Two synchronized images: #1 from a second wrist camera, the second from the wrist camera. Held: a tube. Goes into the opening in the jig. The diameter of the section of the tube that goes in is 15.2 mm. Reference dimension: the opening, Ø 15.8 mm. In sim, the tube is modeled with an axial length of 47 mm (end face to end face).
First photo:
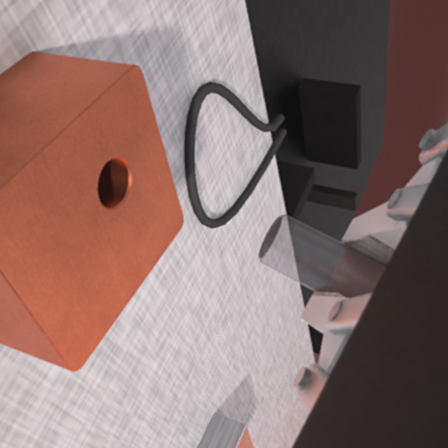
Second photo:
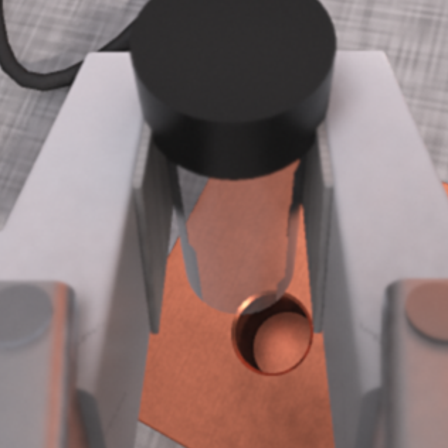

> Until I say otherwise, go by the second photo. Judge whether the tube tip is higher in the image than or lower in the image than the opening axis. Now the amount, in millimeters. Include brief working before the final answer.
Tip at [239, 264], opening at [271, 332]
Gap along the axis ≈ 55.2 mm
Pushed straight in, it lands at [296, 331]
Its miss has a component of 0.3 px up in the image
Scale that way ≈ 5.03 px/mm
Offset = 0.3 / 5.03 = 0.1 mm
Answer: higher, 0.1 mm
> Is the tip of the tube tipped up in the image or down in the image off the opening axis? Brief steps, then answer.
Tip at [239, 264]
30 mm back along its center line: [236, 145]
If it were straight, that would be at [179, 192]
The difference has a component of 46.4 px up in the image
At about 8.87 px/mm, that's 46.4 / 8.87 = 5.2 mm
Its back end leans asin(5.2 / 30) = 10° that way, so its tip points down in the image
Answer: down
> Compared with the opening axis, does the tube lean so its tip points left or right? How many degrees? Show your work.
Tip at [239, 264]
30 mm back along its center line: [236, 145]
If it were straight, that would be at [179, 192]
The difference has a component of 53.7 px right
At about 9.27 px/mm, that's 53.7 / 9.27 = 5.8 mm
Its back end leans asin(5.8 / 30) = 11° that way, so its tip points left
Answer: left, 11 degrees
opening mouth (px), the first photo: [115, 183]
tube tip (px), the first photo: [270, 237]
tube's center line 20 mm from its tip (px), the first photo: [334, 270]
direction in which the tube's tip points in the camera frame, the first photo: [-0.87, -0.45, 0.20]
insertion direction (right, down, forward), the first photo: [-0.91, -0.23, 0.34]
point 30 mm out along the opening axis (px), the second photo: [241, 302]
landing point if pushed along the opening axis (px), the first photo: [109, 198]
